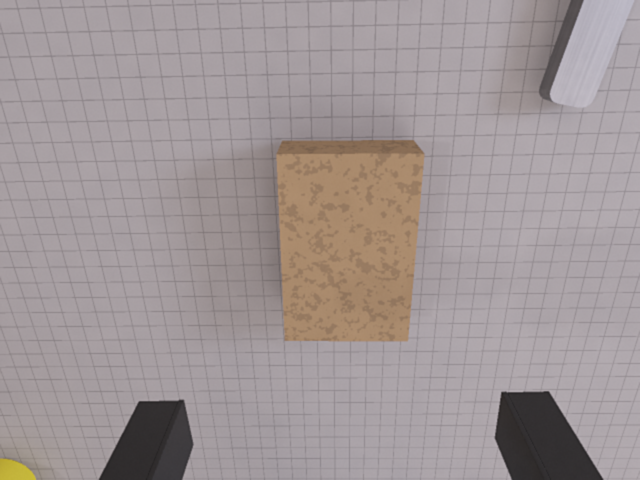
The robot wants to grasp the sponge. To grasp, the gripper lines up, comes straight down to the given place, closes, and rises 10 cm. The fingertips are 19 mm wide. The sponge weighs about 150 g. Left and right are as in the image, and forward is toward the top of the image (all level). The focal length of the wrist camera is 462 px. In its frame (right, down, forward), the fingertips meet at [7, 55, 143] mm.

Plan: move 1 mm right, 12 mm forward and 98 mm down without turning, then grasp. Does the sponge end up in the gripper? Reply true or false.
true
